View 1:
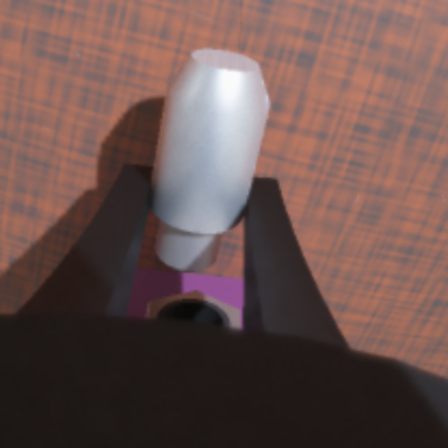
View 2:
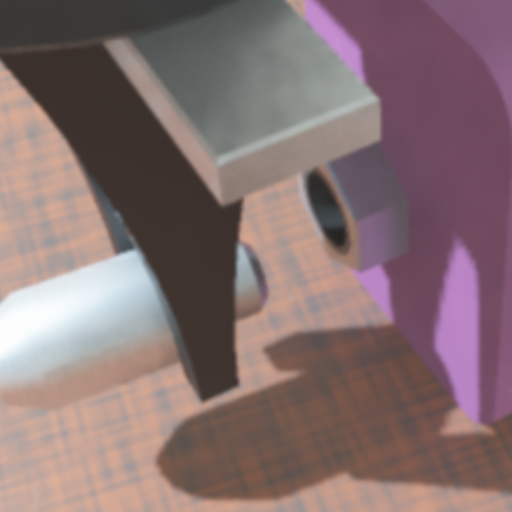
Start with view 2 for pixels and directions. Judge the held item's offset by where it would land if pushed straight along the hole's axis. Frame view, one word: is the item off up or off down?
down

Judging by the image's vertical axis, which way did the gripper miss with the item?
Down

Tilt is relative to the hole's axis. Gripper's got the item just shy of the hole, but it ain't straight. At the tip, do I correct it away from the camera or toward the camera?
Away

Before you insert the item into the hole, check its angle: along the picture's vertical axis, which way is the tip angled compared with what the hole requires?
Down

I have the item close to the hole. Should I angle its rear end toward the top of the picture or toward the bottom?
Bottom
